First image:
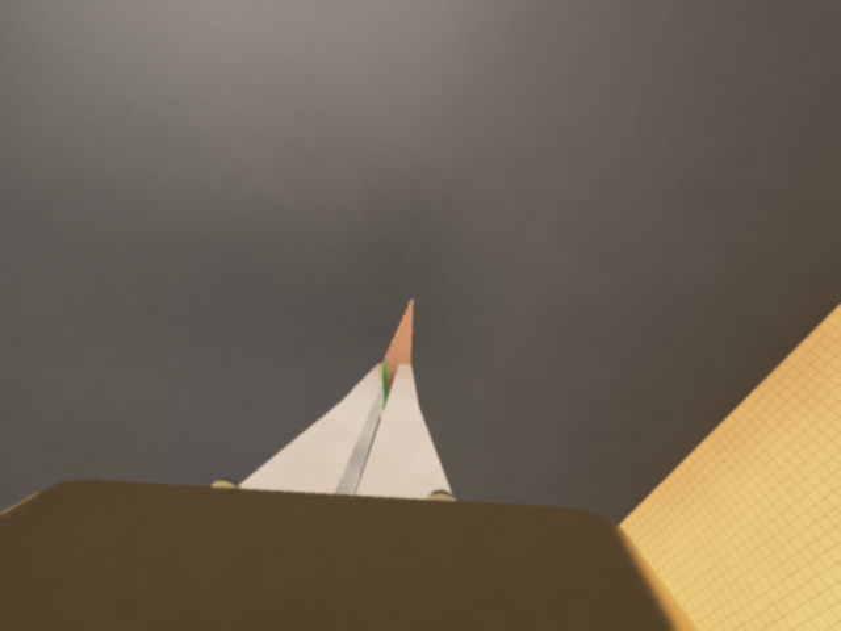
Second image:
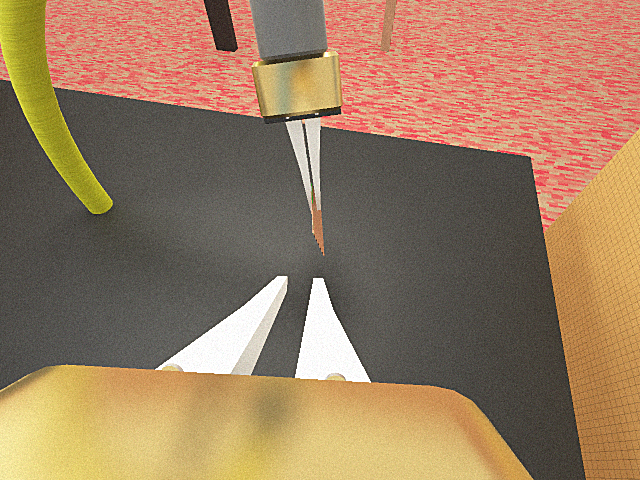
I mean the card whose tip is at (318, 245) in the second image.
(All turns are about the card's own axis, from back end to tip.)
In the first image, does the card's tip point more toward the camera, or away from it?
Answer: away
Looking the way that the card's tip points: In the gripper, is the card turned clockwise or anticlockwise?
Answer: clockwise
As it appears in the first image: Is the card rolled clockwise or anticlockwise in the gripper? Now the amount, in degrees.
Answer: clockwise, 9°
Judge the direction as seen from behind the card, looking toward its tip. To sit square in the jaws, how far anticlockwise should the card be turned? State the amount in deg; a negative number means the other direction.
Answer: 9
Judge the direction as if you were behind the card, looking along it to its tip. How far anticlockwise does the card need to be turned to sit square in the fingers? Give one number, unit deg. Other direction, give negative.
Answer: 9
